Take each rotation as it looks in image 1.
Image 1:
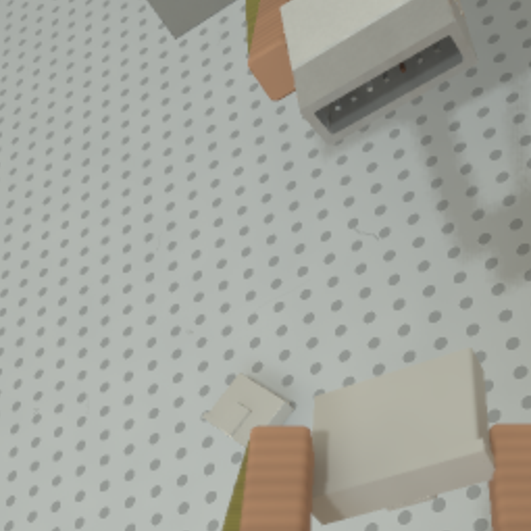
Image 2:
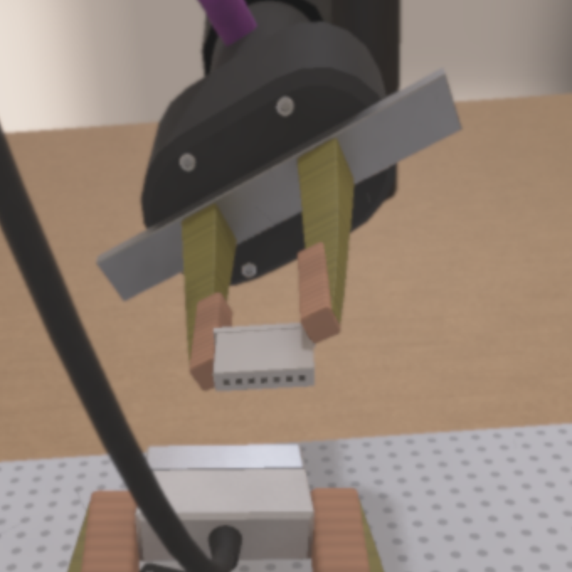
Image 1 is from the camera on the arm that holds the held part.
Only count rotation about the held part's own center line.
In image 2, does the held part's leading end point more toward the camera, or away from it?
toward
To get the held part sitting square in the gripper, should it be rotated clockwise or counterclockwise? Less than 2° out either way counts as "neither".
clockwise
